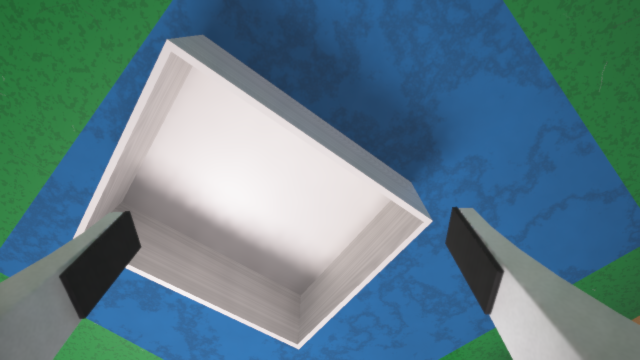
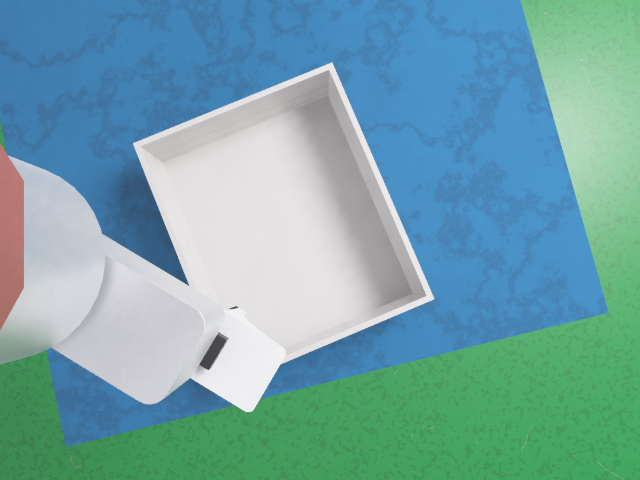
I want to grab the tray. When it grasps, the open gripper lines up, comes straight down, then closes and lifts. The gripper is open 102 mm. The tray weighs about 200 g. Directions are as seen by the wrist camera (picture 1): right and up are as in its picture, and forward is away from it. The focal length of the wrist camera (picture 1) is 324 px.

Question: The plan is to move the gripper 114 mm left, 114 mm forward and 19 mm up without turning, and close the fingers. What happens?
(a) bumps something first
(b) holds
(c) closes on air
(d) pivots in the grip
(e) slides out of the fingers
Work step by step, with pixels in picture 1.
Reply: Open fingertips: [64, 176] and [214, 174]
Their height above the table: 30 mm
Way in: clear.
The fingers overlap it by 24 mm from their tips.
Width at the pads: 14 mm
Once gripped, the pads press on it head-on.
Weight: about 200 g
Center of mass: [258, 203], 94 mm horizontally from the middle of where it's gripped
The pads can hold that.
Answer: b

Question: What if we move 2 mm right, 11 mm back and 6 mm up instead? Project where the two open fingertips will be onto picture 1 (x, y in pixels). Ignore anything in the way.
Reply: [121, 214] and [468, 210]

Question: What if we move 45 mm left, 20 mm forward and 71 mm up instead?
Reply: [49, 39] and [311, 35]

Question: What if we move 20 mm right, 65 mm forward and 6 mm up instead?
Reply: [243, 199] and [436, 196]

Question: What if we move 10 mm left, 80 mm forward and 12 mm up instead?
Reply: [198, 187] and [375, 184]
